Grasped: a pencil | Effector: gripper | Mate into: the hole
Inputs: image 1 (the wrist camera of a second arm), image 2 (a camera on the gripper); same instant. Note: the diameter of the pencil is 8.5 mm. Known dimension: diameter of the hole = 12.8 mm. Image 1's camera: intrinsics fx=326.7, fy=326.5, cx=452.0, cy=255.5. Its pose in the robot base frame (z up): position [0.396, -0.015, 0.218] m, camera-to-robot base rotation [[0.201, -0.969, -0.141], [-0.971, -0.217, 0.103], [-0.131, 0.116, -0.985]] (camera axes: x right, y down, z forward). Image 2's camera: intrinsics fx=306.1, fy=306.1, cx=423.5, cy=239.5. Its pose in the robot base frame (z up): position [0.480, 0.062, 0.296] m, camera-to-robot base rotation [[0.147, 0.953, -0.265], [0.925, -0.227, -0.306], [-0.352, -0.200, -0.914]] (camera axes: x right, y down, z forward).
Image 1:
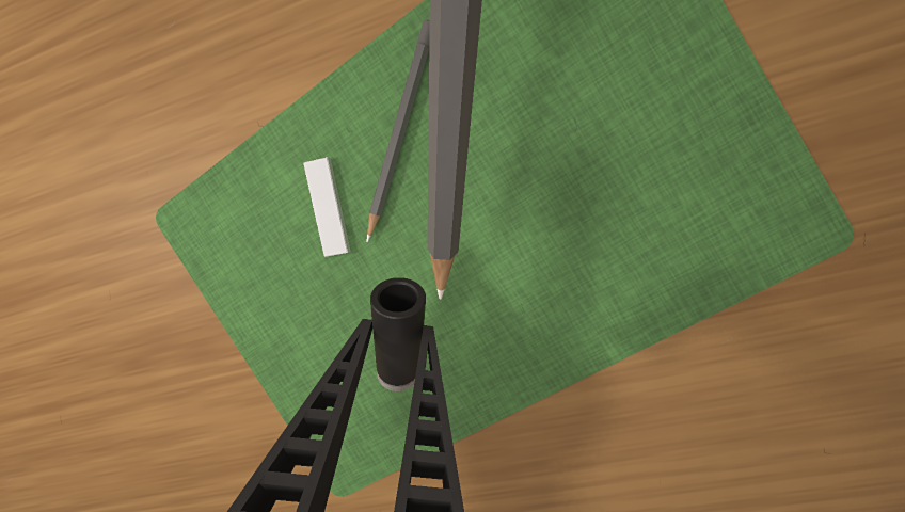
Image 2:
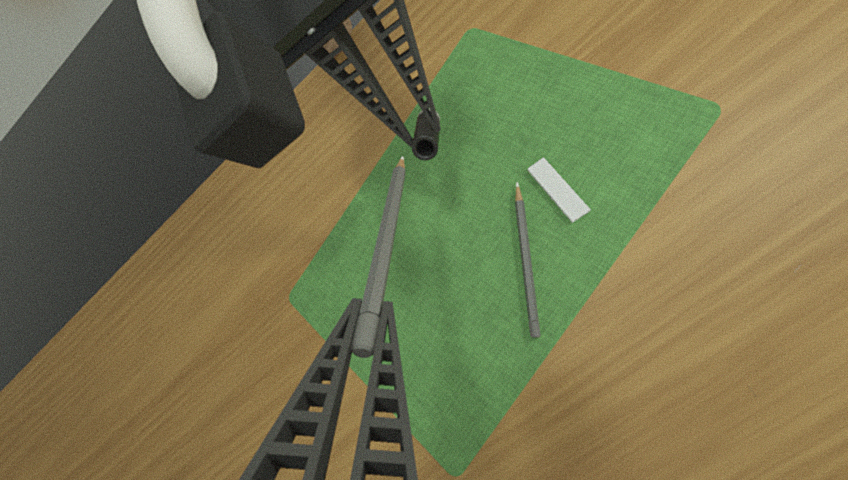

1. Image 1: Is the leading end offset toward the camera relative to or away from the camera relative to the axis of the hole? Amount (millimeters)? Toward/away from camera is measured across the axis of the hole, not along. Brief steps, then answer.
Image 1: leading end at x=440, y=298, hole at x=398, y=296
Image 2: leading end at x=402, y=157, hole at x=424, y=148
Let g be the gap along the axis, d the offset away from image 1's camera, and s the offset to the right in image 1
s ≈ 13.7 mm
In image 1 it looks -1.0 mm out along the axis: 0.67 g + 0.74 d - 0.07 s = -1.0
In image 2 it looks -14.5 mm across the axis (right is positive): 0.69 d - 0.72 s = -14.5
Solving: g = 7.4 mm, d = -6.7 mm
=> toward, 6.7 mm
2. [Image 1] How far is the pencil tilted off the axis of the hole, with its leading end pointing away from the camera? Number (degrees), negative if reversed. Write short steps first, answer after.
If it were straight, the pencil would be seen about 42° from end-on
It's seen about 41° from end-on
Its tail end leans 42 - 41 = 1° toward the camera, so its leading end points away from the camera
=> 1
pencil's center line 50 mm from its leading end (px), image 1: x=448, y=143
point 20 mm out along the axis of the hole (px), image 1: x=398, y=251
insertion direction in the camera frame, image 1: [-0.10, 0.76, 0.65]
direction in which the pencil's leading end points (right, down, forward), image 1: [-0.06, 0.74, 0.67]
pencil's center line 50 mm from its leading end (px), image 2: x=394, y=198
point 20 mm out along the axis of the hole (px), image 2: x=422, y=163
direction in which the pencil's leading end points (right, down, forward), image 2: [0.04, -0.67, 0.74]
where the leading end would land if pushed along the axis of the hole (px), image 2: x=403, y=152
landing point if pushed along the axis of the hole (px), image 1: x=438, y=312
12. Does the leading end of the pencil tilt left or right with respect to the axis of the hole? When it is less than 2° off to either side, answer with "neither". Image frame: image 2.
neither
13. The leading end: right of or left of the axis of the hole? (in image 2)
left
